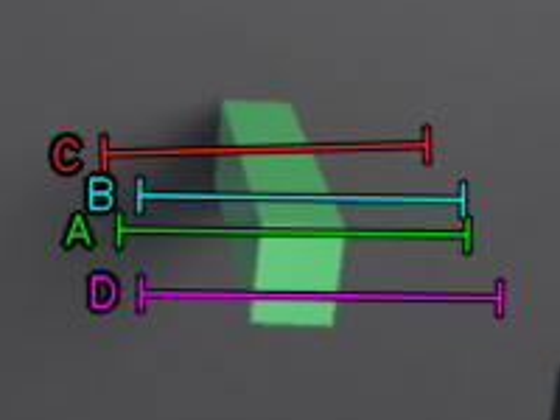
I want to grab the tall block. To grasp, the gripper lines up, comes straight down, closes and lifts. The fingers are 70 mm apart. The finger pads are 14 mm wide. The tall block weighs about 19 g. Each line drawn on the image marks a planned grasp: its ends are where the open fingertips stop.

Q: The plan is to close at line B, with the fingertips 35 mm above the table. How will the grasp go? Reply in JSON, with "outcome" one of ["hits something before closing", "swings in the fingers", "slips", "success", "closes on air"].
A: {"outcome": "success"}
